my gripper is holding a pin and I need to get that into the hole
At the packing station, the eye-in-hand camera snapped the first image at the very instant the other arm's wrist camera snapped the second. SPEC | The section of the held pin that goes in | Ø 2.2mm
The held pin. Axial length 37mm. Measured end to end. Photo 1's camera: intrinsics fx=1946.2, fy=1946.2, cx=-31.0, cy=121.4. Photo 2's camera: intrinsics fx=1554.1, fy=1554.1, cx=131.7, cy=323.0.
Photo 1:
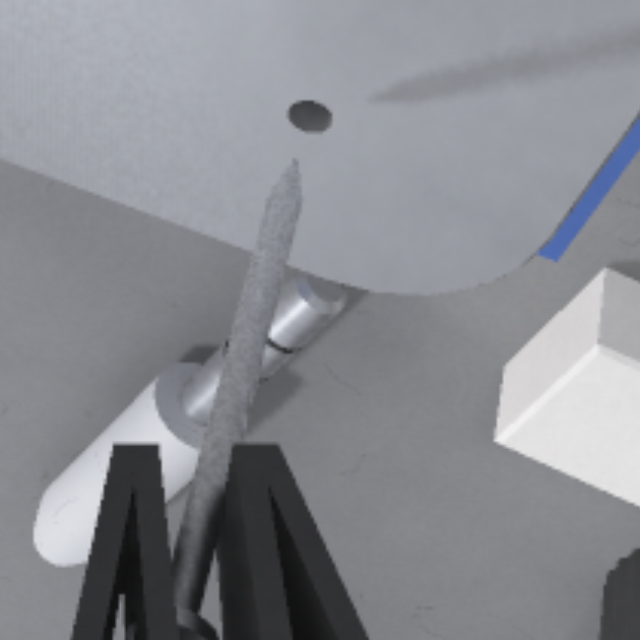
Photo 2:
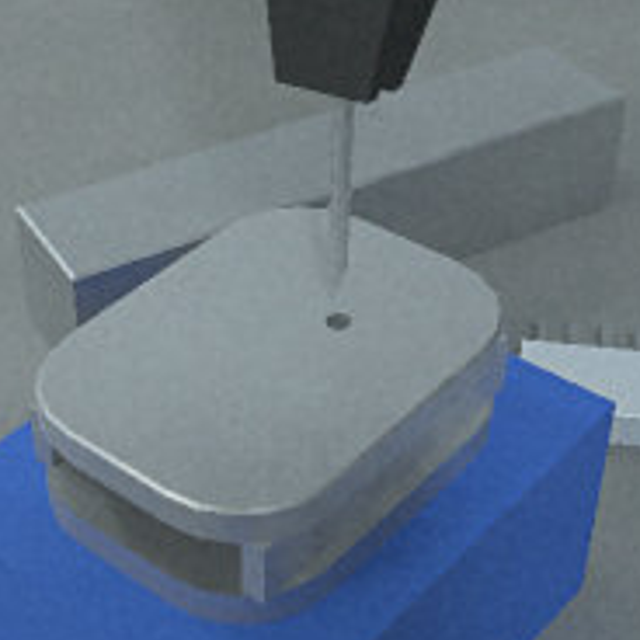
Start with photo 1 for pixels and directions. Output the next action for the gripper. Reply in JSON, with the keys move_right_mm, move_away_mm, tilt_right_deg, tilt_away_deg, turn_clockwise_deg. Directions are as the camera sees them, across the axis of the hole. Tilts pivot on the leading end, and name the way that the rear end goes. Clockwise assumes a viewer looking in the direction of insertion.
{"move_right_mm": 0.2, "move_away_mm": 0.2, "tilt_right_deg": 0, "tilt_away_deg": 0, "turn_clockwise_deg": 0}
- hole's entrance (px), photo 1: (310, 116)
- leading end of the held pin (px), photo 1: (295, 160)
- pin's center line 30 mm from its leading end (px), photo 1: (197, 540)
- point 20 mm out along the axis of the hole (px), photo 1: (252, 344)
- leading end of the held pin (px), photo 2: (337, 291)
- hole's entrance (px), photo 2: (338, 321)
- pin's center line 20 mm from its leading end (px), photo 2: (341, 140)
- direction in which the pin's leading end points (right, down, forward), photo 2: [0.06, 0.78, 0.62]
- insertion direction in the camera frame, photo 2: [0.05, 0.78, 0.62]
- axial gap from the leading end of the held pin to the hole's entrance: 4.5 mm
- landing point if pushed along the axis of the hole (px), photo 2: (335, 322)
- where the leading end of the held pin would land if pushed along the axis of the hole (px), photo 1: (307, 113)
